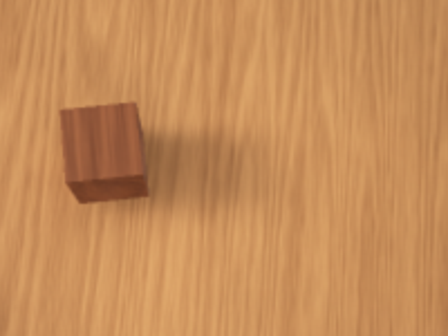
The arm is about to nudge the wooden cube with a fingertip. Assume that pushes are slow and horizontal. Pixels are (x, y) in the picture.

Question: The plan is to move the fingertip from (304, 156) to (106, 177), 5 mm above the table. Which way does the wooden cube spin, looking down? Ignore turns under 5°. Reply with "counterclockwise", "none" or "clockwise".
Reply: clockwise
